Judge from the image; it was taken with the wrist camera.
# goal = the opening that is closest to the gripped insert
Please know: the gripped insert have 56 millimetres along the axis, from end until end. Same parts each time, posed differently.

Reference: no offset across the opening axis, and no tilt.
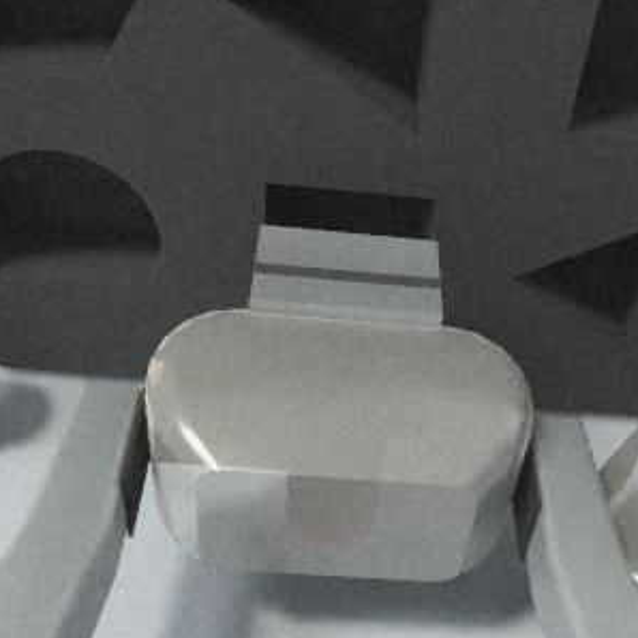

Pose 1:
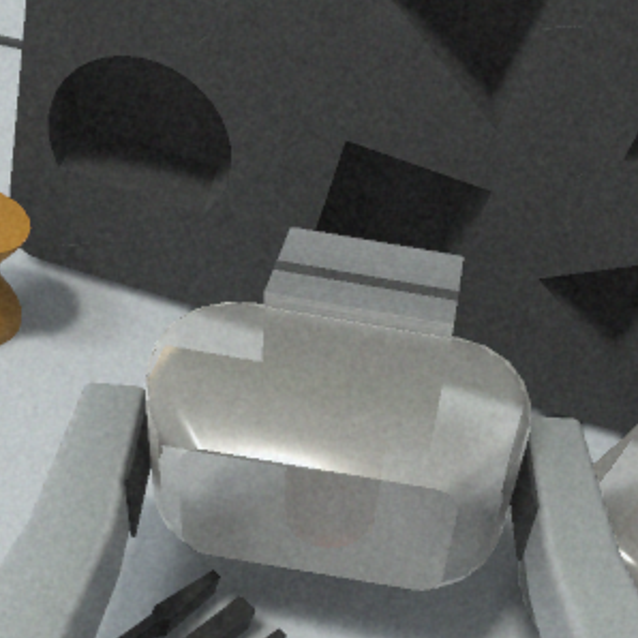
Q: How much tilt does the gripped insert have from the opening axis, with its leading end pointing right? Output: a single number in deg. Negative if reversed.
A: +6

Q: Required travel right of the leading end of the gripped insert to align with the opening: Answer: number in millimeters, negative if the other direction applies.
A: +4

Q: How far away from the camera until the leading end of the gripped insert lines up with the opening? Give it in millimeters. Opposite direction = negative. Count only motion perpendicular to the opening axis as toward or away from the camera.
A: +1

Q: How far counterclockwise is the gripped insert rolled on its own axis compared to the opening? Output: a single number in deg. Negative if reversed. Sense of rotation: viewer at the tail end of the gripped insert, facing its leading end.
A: +13
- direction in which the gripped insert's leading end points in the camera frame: [0.12, -0.68, 0.72]

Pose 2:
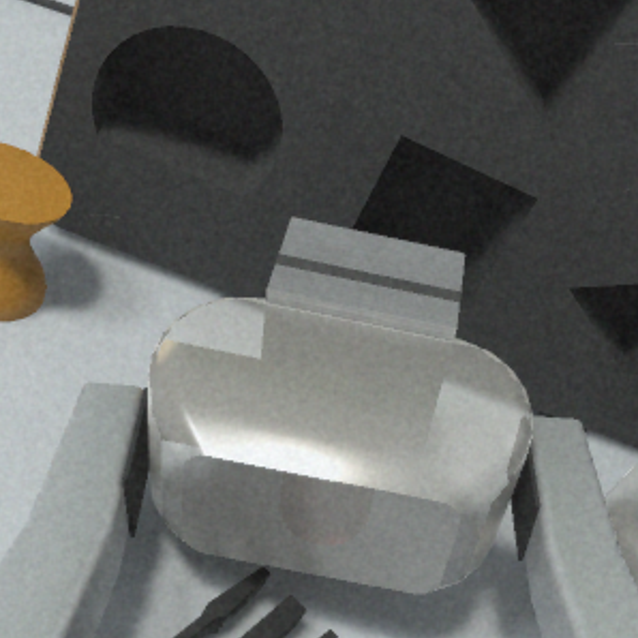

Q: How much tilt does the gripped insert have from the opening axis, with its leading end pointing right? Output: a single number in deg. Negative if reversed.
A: +7

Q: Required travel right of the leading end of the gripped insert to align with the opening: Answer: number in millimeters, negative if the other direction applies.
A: +14

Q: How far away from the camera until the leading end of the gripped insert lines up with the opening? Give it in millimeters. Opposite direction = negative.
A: +3

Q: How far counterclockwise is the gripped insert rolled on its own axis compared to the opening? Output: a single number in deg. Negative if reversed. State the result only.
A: +17
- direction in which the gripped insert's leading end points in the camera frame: [0.11, -0.72, 0.68]

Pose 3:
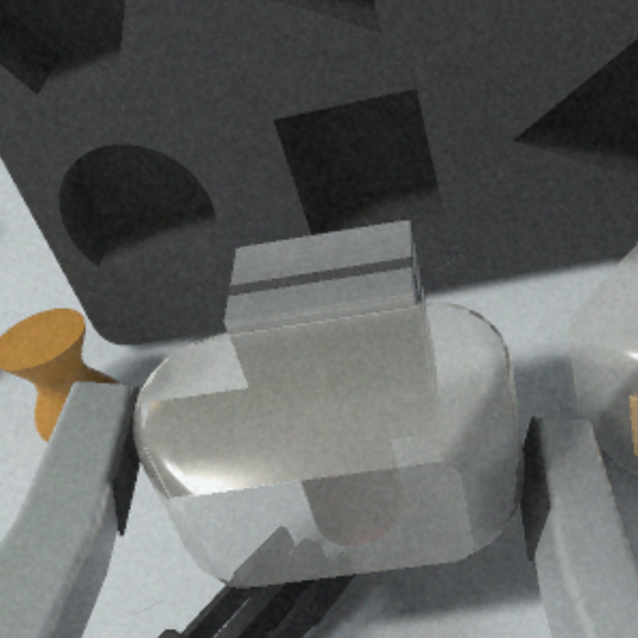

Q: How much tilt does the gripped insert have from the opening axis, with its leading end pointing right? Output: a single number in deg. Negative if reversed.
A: -2

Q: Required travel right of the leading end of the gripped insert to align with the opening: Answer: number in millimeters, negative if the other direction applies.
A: +2

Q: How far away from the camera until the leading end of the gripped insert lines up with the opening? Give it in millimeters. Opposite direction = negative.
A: -1

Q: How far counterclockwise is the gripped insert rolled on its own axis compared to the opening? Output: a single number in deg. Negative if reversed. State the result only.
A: -3
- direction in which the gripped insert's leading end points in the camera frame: [-0.02, -0.73, 0.69]

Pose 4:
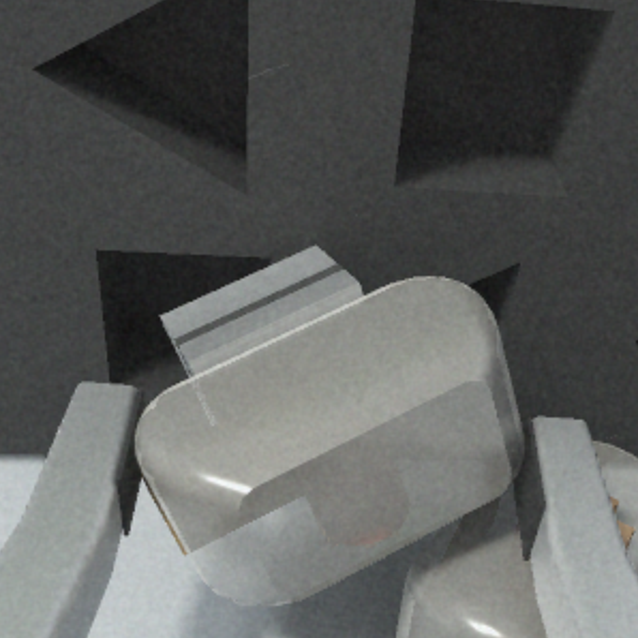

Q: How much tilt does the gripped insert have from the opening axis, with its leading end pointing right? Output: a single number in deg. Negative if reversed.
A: -16

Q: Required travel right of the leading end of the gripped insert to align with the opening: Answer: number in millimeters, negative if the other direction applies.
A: -15

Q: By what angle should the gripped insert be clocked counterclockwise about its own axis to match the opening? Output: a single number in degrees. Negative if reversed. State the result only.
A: -20
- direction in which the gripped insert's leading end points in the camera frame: [-0.41, -0.48, 0.77]

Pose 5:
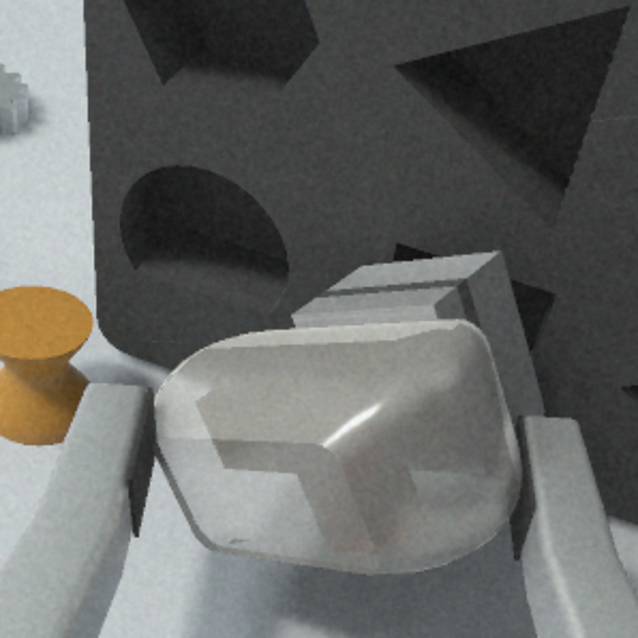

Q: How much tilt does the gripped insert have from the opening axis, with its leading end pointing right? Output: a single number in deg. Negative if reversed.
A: +19

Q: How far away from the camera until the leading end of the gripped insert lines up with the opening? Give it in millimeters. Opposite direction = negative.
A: +7

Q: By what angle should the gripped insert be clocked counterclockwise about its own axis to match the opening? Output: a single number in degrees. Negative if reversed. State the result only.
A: -34
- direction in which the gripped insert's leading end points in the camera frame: [0.55, -0.54, 0.63]

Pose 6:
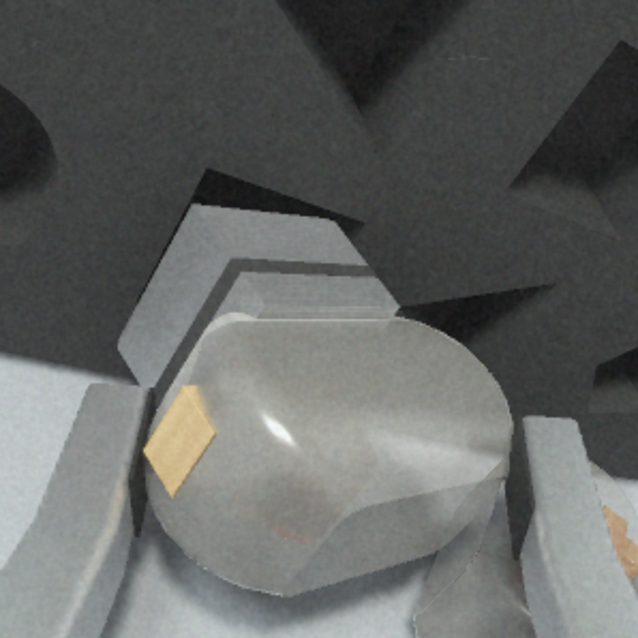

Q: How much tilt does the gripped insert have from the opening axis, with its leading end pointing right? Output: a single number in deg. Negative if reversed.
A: -17

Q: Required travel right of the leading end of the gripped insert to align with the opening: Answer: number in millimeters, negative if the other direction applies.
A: +5

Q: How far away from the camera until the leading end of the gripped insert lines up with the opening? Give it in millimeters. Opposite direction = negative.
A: +3

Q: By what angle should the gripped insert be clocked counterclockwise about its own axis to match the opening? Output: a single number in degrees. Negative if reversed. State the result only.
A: +2
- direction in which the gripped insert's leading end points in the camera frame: [-0.55, -0.77, 0.32]

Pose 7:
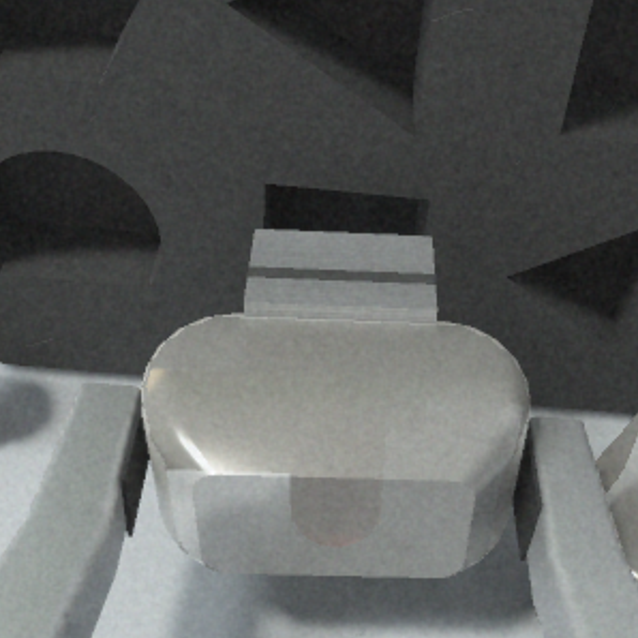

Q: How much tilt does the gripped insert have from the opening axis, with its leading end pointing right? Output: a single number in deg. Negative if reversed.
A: 0

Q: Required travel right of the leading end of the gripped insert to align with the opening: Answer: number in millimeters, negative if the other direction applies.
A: 0

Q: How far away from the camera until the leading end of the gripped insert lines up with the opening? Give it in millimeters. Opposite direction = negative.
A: +2

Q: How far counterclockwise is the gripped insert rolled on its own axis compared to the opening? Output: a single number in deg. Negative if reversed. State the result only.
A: +3
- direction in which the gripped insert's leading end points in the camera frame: [-0.02, -0.73, 0.69]
